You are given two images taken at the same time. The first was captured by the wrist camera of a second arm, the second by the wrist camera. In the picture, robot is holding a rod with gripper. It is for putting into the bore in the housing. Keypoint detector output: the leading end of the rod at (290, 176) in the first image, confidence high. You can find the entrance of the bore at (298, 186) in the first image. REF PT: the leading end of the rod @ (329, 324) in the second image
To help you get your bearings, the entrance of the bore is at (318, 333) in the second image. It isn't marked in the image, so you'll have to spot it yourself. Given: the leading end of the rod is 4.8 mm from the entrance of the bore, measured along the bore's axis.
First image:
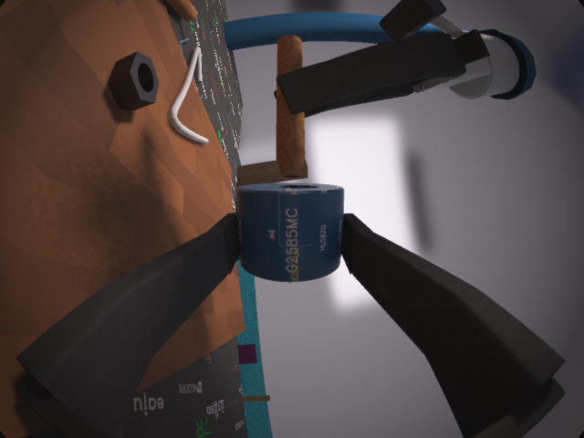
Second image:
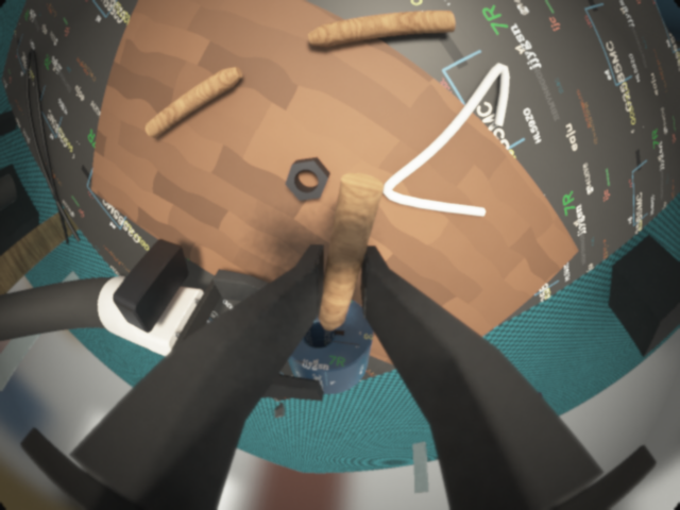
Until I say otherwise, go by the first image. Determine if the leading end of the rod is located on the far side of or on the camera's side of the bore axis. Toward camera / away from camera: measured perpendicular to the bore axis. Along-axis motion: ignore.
far side
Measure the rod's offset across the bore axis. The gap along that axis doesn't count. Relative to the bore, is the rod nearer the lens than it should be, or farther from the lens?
Farther
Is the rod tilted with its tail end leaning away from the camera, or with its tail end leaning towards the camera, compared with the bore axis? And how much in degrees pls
away, 9°
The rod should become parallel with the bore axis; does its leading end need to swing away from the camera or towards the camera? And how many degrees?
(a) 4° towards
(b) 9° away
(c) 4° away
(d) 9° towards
b
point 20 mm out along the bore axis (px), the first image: (298, 146)
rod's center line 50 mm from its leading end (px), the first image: (289, 90)
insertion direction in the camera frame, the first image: [0.00, 0.98, 0.22]
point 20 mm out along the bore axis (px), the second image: (316, 312)
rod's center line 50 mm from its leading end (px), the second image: (344, 261)
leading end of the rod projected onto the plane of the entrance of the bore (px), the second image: (329, 329)
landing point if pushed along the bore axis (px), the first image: (290, 185)
